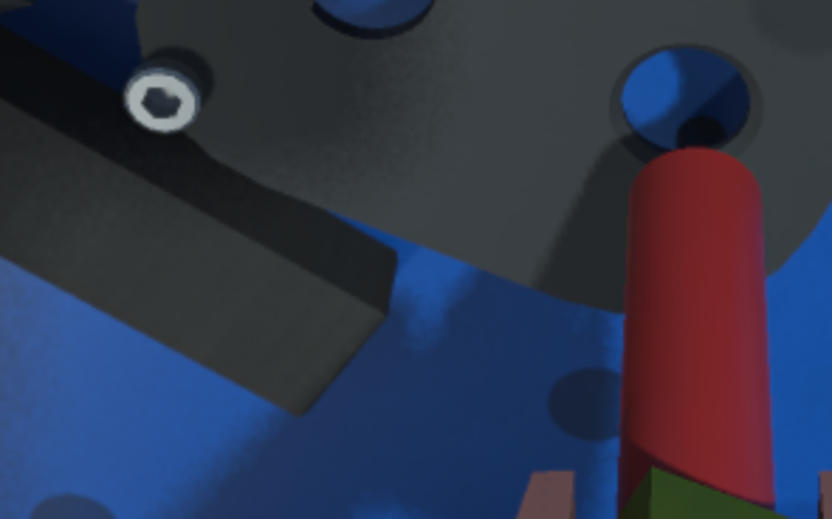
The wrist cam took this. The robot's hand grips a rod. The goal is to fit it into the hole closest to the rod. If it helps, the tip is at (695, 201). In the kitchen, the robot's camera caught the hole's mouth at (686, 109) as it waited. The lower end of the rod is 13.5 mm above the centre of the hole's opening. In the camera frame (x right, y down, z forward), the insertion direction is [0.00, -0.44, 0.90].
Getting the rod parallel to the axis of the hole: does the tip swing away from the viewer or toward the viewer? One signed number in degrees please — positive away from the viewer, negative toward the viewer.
3
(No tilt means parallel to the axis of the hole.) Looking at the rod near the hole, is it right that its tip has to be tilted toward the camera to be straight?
No
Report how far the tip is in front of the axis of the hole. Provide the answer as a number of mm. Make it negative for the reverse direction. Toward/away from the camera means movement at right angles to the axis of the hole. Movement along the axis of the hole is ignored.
0.3
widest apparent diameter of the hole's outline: 129 px
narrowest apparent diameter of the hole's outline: 108 px
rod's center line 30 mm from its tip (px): (695, 486)
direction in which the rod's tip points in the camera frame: [0.00, -0.48, 0.87]
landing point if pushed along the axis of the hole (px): (695, 106)
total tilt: 3°
